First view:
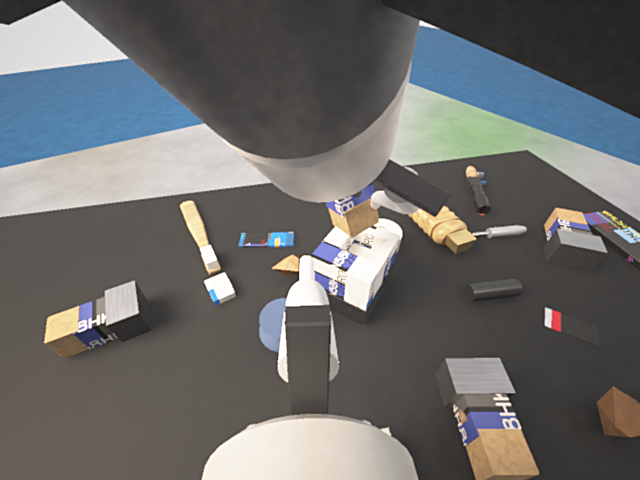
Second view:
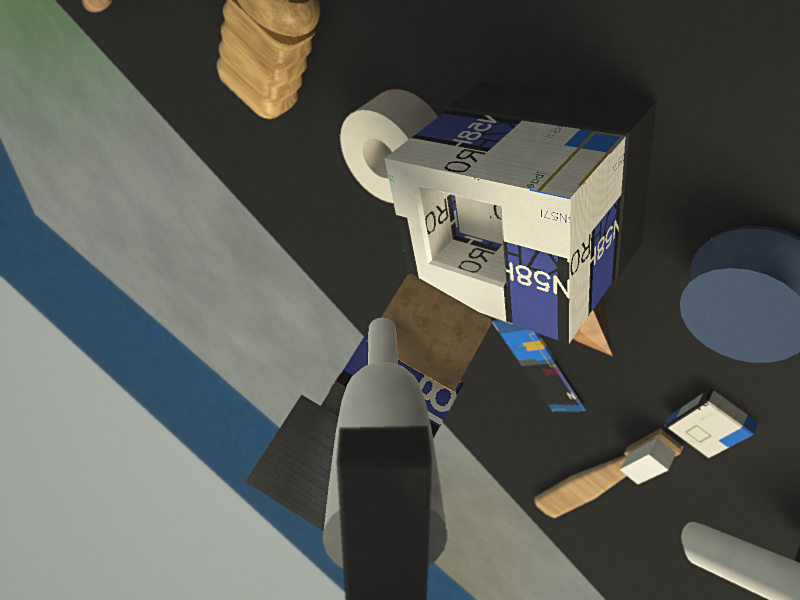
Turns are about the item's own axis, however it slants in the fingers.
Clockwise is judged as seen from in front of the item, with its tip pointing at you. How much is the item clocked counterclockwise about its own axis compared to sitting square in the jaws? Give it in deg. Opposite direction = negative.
28
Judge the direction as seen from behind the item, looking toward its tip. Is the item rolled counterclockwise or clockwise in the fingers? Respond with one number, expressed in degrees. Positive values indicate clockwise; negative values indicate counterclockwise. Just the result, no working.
28
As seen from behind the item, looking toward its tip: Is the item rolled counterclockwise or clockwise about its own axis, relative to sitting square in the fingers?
Clockwise
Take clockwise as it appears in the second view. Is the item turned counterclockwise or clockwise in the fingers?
Clockwise
